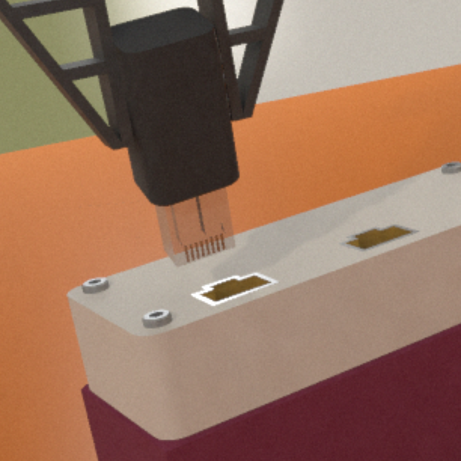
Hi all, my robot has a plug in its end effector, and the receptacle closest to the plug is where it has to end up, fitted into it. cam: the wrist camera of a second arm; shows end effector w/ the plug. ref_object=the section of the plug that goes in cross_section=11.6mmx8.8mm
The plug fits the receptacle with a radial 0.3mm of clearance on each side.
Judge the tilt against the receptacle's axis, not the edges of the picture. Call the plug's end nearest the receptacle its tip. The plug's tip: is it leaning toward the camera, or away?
away
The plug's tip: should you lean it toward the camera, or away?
toward
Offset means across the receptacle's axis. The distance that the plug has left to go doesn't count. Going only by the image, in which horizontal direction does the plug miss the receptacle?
Leftward
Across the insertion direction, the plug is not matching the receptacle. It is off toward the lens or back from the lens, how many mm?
Toward the lens, 2 mm.
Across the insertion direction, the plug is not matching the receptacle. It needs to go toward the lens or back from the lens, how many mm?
Back from the lens, 2 mm.
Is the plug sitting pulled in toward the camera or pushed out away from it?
Pulled in toward the camera, 2 mm.
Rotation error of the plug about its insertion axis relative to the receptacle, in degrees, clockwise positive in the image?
+8
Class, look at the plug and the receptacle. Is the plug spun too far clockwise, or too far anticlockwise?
clockwise
